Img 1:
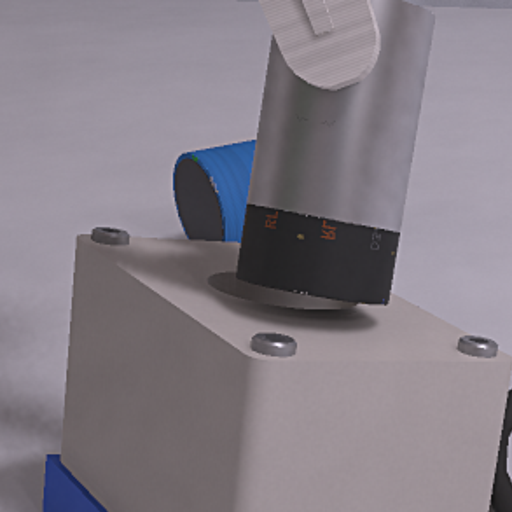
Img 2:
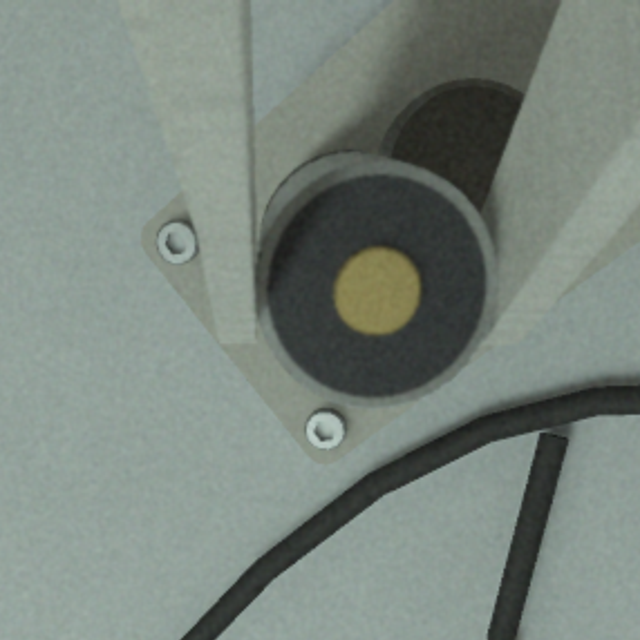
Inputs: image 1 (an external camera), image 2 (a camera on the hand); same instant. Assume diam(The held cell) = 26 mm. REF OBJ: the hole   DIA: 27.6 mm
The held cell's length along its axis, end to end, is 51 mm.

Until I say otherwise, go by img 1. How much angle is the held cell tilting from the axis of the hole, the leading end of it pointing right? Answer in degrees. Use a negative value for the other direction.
-2
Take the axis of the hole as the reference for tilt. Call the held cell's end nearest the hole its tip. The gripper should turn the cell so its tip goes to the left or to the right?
So the tip goes to the right.
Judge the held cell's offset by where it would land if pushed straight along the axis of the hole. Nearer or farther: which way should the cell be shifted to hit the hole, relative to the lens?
Farther
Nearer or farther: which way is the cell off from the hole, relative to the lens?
Nearer
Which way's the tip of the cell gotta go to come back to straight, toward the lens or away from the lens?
Away
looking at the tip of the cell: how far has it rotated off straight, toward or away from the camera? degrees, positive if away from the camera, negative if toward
-10°
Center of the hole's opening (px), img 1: (284, 289)
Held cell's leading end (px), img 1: (312, 292)
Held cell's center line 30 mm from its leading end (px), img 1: (340, 117)
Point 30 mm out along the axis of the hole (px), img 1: (303, 125)
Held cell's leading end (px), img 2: (346, 242)
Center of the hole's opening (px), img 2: (466, 180)
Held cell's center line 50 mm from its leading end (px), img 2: (376, 290)
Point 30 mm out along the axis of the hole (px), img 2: (465, 191)
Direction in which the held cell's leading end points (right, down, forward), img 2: [-0.01, -0.38, 0.93]
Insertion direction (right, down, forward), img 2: [0.16, -0.37, 0.91]
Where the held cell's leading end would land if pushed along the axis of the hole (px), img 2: (349, 239)
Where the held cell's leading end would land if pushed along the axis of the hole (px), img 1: (309, 316)
